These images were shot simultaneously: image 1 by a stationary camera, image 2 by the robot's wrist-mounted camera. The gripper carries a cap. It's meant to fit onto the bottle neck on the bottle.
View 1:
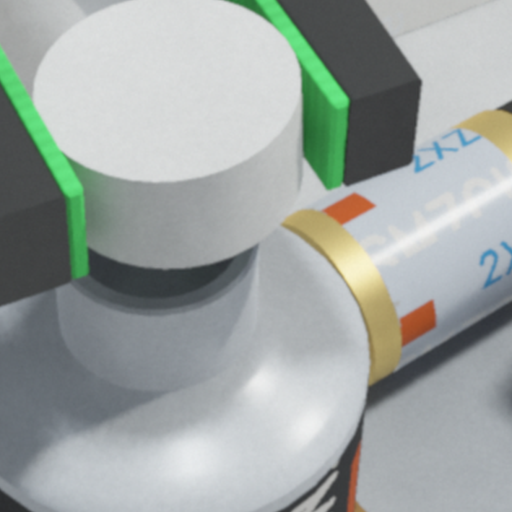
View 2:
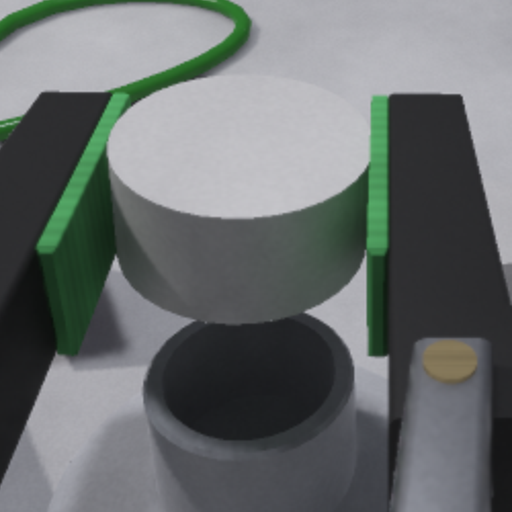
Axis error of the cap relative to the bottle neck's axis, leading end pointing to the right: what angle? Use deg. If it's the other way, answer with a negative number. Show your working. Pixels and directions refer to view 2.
Leading end at (243, 239)
10 mm back along its center line: (243, 174)
If it were straight, that would be at (238, 173)
The difference has a component of 4.3 px to the right
At about 8.32 px/mm, that's 4.3 / 8.32 = 0.5 mm
Its back end leans asin(0.5 / 10) = 3° that way, so its leading end points to the left
Answer: -3

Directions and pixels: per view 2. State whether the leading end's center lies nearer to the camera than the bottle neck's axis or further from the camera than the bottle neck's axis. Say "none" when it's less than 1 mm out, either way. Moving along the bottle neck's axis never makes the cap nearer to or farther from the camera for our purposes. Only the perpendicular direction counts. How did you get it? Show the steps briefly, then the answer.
View 2: leading end at (243, 239), bottle neck at (249, 372)
View 1: leading end at (176, 173), bottle neck at (155, 233)
Let g be the gap along the axis, d the offset away from view 2's camera, and s the offset to the right in view 2
s ≈ 0.6 mm
In view 2 it looks 16.2 mm out along the axis: 0.72 g + 0.7 d = 16.2
In view 1 it looks 7.3 mm out along the axis: 0.67 g - 0.63 d - 0.4 s = 7.3
Solving: g = 16.8 mm, d = 5.9 mm
Answer: Further
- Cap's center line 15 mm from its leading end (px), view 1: (167, 85)
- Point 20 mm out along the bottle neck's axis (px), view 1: (152, 124)
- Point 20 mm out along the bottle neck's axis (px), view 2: (239, 248)
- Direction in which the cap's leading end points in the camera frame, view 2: [-0.06, 0.87, 0.49]
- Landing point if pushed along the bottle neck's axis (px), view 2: (251, 339)
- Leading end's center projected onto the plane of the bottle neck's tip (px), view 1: (177, 263)

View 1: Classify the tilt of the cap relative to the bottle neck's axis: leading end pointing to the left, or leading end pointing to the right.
Right

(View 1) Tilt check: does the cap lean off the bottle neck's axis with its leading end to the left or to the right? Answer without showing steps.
Right
